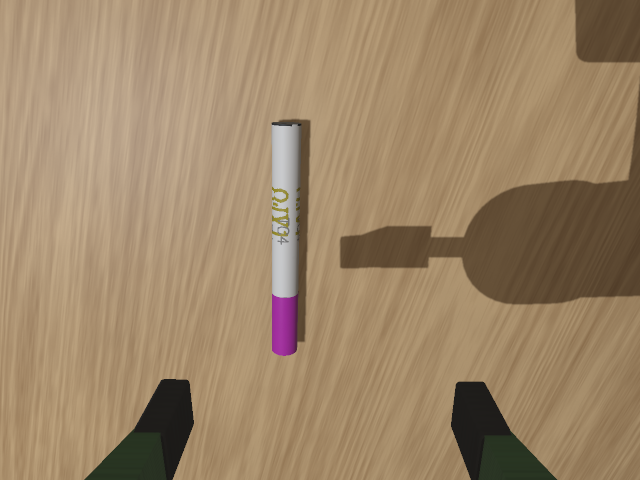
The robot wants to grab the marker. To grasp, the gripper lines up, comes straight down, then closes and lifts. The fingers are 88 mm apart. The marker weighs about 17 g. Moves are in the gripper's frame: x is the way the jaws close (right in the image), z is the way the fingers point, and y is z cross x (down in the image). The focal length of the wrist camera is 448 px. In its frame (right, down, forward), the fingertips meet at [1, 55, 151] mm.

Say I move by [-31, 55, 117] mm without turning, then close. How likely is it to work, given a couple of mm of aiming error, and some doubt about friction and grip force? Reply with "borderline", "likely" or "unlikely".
unlikely

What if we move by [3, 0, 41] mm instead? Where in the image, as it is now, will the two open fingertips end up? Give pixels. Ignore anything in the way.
[227, 338] and [434, 339]

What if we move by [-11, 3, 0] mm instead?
[162, 410] and [420, 412]
